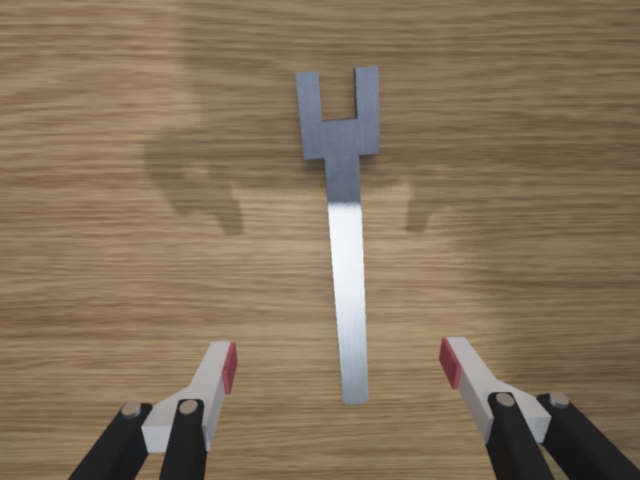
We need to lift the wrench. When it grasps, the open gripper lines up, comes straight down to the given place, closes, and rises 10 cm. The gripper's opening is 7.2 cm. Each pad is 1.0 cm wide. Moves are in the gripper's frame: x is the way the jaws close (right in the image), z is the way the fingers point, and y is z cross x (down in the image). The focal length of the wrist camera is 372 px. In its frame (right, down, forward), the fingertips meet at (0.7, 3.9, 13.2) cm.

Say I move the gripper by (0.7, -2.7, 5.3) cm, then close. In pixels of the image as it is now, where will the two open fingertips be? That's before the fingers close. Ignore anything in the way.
(267, 226) and (425, 224)

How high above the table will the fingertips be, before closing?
0.5 cm

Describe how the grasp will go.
It's held firmly, and lifts cleanly.

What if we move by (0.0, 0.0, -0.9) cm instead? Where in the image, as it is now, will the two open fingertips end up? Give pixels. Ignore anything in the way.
(232, 369) and (448, 364)

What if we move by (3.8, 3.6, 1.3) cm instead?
(339, 397) and (507, 393)

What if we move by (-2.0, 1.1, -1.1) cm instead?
(174, 402) and (387, 397)

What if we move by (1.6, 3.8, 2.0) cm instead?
(287, 390) and (449, 387)
